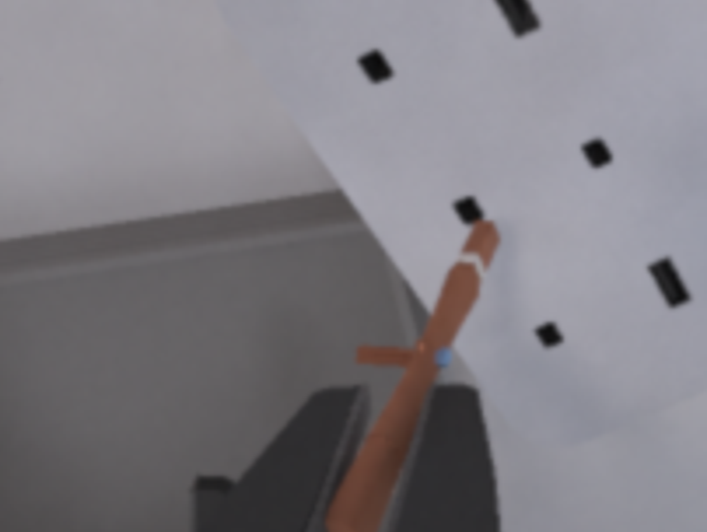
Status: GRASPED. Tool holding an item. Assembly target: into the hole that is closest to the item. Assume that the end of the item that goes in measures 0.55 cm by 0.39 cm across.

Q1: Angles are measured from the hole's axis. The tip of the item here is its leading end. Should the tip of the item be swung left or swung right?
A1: It should be swung left.
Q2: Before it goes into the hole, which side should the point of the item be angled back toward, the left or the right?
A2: It should be angled back toward the left.
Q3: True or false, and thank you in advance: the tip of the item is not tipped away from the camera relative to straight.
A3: True
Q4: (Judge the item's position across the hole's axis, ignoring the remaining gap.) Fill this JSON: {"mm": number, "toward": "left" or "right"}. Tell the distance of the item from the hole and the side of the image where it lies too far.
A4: {"mm": 3.8, "toward": "right"}
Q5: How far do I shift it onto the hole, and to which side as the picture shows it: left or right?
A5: 3.8 mm to the left
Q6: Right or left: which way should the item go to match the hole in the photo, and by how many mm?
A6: Left, 3.8 mm
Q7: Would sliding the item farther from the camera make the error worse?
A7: No
